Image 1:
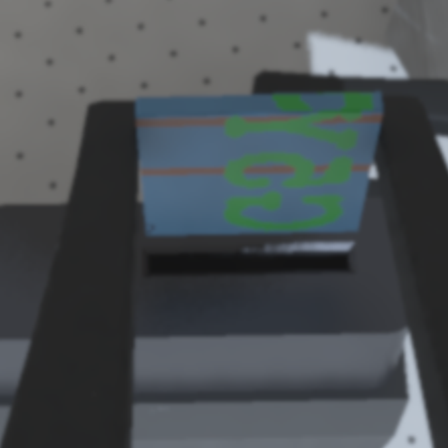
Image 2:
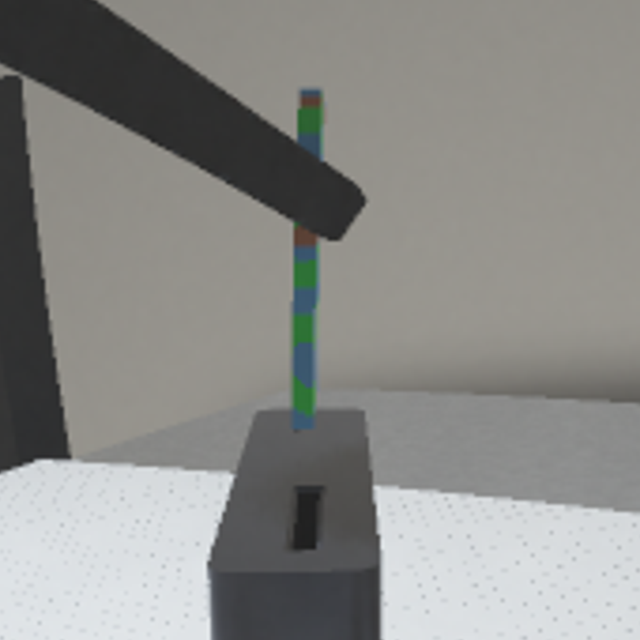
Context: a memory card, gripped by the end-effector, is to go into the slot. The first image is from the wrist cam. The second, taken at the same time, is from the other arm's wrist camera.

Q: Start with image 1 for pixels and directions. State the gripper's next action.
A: It's lined up and straight, so slide it straight in.
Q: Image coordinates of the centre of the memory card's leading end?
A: [251, 225]
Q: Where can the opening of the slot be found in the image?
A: [248, 259]
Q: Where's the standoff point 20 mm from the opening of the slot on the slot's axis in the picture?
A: [253, 196]
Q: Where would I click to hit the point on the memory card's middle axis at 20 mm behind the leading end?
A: [255, 153]
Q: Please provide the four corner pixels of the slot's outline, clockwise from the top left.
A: [147, 251], [349, 247], [350, 268], [147, 271]
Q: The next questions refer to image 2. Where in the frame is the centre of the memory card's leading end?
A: [305, 408]
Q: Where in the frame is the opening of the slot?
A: [306, 515]
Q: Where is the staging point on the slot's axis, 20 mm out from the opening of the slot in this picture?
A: [306, 326]
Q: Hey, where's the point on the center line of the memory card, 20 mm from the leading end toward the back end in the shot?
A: [309, 214]
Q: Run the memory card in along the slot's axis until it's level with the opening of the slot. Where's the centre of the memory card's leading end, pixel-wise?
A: [306, 515]
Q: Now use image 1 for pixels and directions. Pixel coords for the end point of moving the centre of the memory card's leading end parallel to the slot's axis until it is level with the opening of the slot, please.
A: [249, 259]
